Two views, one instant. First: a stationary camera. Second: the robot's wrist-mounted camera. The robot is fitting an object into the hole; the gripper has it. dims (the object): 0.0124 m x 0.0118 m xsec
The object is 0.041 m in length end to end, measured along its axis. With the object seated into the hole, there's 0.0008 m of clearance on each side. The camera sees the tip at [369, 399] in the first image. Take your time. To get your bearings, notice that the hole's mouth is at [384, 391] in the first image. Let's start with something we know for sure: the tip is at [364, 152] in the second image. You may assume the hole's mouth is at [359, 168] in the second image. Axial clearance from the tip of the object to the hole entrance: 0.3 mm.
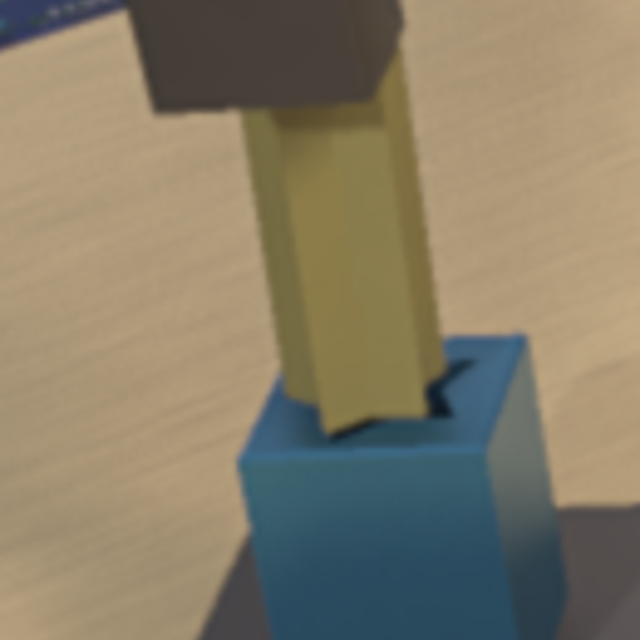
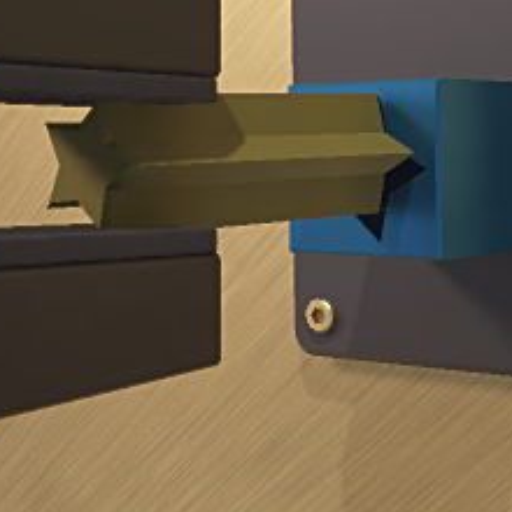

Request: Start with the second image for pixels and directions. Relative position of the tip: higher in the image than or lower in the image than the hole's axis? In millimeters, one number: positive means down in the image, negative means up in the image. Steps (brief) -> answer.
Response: Tip at [364, 152], hole at [359, 168]
Gap along the axis ≈ 0.3 mm
Pushed straight in, it lands at [365, 152]
Its miss has a component of 16.0 px up in the image
Scale that way ≈ 9.49 px/mm
Offset = 16.0 / 9.49 = 1.7 mm
Final answer: -1.7
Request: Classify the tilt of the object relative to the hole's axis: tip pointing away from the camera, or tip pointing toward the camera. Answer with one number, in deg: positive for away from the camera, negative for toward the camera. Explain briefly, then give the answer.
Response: Tip at [364, 152]
30 mm back along its center line: [171, 161]
If it were straight, that would be at [176, 155]
The difference has a component of 5.8 px away from the camera
At about 8.3 px/mm, that's 5.8 / 8.3 = 0.7 mm
Its rear end leans asin(0.7 / 30) = 1° that way, so its tip points toward the camera
Final answer: -1
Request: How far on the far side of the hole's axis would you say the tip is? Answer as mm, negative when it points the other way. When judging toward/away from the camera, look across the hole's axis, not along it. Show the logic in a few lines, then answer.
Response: The second image: tip at [364, 152], hole at [359, 168]
The first image: tip at [369, 399], hole at [384, 391]
Let g be the gap along the axis, d the offset away from the second image's camera, and s the offset downward in the second image
s ≈ -1.7 mm
In the second image it looks -0.5 mm out along the axis: 0.56 g + 0.83 d + 0.01 s = -0.5
In the first image it looks -0.4 mm out along the axis: 0.89 g - 0.12 d + 0.44 s = -0.4
Solving: g = 0.3 mm, d = -0.8 mm
Final answer: -0.8
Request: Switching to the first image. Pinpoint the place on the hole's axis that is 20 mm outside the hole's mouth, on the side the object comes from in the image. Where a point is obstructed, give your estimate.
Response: [342, 156]
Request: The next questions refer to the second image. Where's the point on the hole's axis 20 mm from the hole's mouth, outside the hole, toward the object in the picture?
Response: [241, 172]
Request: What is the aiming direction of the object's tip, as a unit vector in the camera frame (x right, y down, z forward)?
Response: [0.70, -0.03, 0.72]
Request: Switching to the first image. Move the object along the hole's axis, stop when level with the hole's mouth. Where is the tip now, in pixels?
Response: [370, 402]
